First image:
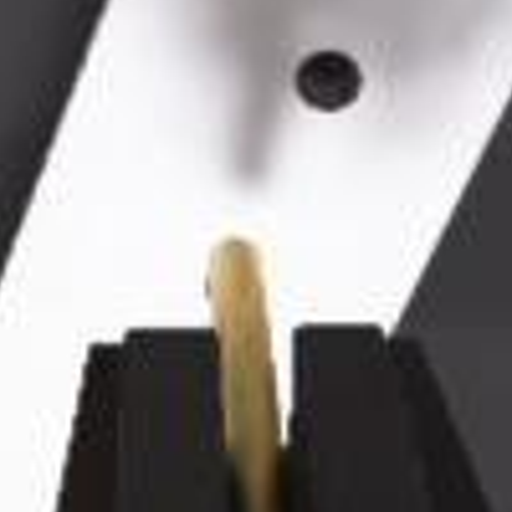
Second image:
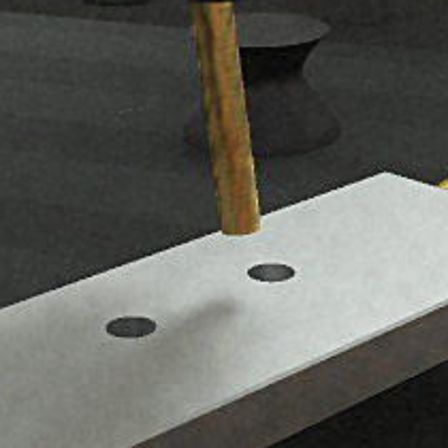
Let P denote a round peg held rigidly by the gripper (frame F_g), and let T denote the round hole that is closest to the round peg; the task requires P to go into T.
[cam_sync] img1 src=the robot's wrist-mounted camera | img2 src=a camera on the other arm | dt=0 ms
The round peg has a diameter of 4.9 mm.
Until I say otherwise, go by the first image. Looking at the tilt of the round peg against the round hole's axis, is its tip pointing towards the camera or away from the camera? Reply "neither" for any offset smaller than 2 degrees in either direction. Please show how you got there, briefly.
Tip at (234, 260)
30 mm back along its center line: (252, 455)
If it were straight, that would be at (206, 456)
The difference has a component of 6.6 px towards the camera
At about 11.63 px/mm, that's 6.6 / 11.63 = 0.6 mm
Its back end leans asin(0.6 / 30) = 1° that way, so its tip points away from the camera
Final answer: neither

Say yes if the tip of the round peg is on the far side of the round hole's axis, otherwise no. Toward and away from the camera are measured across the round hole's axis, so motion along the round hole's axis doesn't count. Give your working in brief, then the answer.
The first image: tip at (234, 260), round hole at (234, 288)
The second image: tip at (240, 229), round hole at (271, 272)
Let g be the gap along the axis, d the offset away from the first image's camera, and s the offset to the right in the first image
s ≈ -0.4 mm
In the first image it looks -2.4 mm out along the axis: 0.49 g + 0.87 d = -2.4
In the second image it looks 5.2 mm out along the axis: 0.92 g + 0.33 d + 0.2 s = 5.2
Solving: g = 8.4 mm, d = -7.5 mm
Final answer: no

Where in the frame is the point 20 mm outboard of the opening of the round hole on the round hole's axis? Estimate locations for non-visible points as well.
(218, 403)

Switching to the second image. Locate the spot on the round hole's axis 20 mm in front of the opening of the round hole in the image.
(268, 120)

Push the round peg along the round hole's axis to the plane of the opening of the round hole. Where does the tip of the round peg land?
(242, 293)

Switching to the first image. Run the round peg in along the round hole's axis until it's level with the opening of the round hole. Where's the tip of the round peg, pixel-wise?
(240, 218)

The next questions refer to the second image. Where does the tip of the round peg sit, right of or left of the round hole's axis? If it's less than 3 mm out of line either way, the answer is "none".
left

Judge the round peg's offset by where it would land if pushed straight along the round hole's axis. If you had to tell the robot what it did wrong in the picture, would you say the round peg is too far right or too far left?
I'd say it's too far left.
